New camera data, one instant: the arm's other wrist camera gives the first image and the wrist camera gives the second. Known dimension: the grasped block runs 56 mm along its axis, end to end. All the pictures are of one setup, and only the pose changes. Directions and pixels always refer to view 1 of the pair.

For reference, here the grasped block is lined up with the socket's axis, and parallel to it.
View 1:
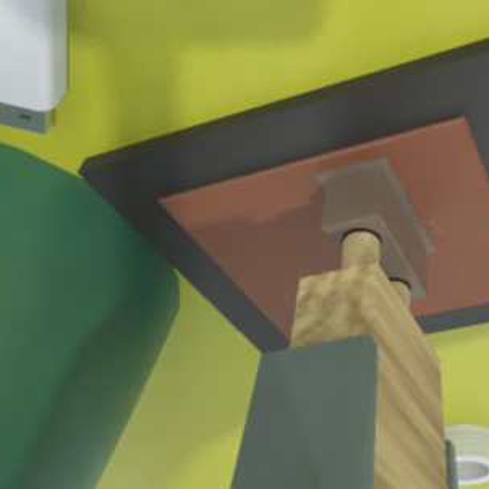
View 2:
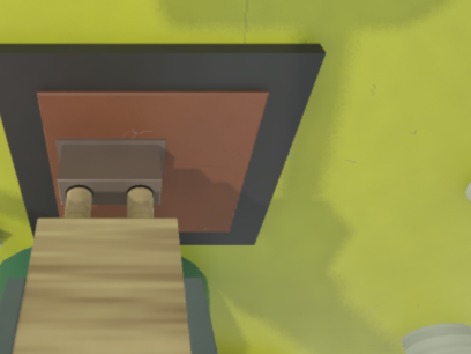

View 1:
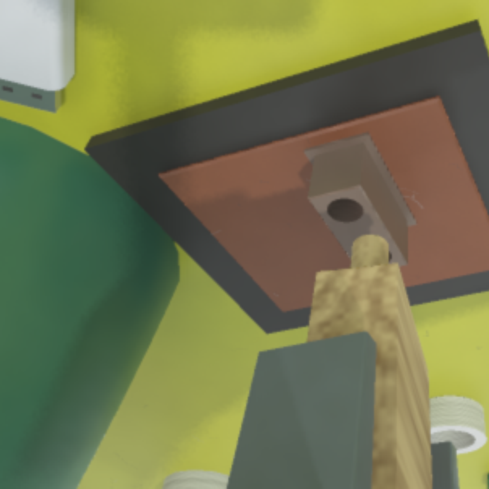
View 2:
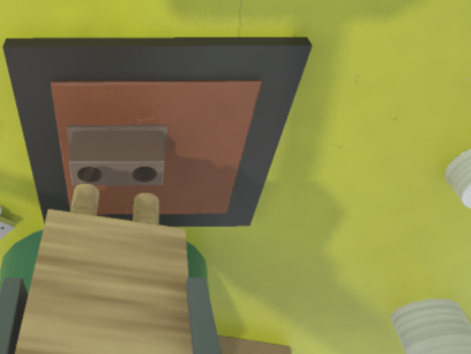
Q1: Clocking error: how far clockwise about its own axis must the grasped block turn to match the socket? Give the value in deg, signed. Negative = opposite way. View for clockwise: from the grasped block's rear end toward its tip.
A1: -10
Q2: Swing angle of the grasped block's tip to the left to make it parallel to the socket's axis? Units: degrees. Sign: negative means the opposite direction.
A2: 0
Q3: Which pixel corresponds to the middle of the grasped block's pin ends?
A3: x=379, y=271
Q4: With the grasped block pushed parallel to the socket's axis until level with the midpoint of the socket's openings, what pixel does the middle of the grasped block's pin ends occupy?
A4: x=380, y=230

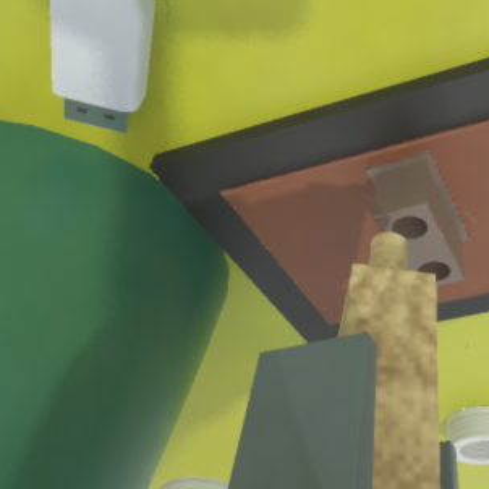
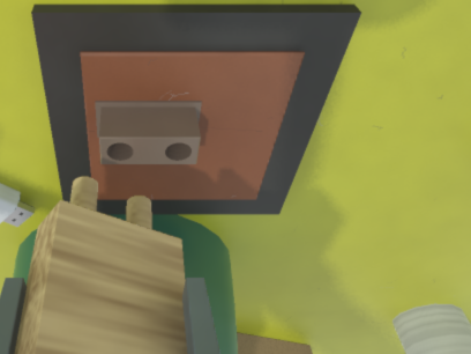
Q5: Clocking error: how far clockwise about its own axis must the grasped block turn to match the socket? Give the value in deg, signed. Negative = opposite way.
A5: -30
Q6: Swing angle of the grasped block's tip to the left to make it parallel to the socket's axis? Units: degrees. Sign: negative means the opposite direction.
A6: 2
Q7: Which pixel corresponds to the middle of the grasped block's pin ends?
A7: x=382, y=267
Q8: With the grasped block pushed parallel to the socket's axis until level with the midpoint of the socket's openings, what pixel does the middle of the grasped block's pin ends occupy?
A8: x=383, y=227

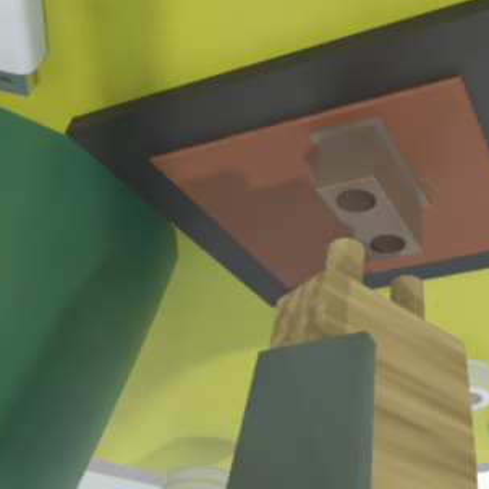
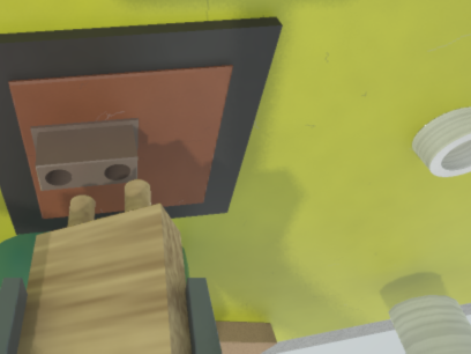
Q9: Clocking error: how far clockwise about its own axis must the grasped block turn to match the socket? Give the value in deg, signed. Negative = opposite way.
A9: 24
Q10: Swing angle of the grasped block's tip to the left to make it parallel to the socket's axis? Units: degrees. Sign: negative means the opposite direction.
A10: 1
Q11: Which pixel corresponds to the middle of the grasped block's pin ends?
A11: x=377, y=265
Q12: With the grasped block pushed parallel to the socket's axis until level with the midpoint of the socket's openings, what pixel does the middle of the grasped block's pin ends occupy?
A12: x=378, y=238
